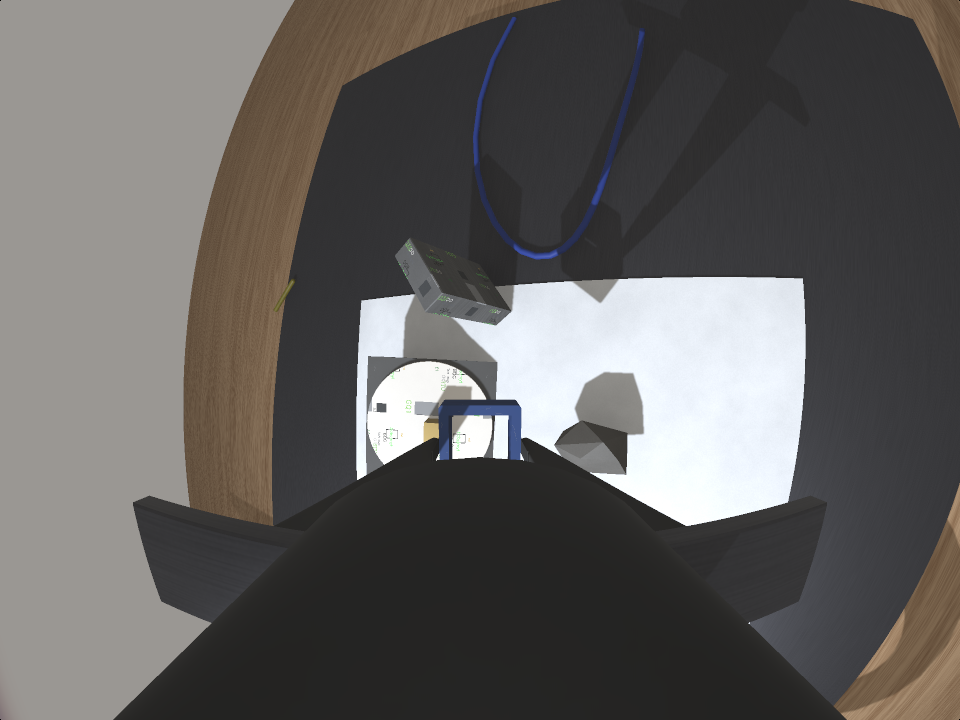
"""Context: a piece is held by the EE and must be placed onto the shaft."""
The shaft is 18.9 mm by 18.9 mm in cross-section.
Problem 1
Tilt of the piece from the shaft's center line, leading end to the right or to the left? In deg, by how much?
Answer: 0°
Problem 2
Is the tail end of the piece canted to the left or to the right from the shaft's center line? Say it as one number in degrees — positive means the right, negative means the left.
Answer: 0
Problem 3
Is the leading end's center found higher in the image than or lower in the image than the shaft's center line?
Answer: higher
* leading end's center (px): (480,436)
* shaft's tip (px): (435,435)
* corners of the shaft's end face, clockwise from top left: (423,422), (448,424), (448,448), (423,447)
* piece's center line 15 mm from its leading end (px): (480,443)
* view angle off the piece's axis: 14°
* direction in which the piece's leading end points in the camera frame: [0.00, -0.04, 1.00]
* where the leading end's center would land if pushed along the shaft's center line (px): (480,411)
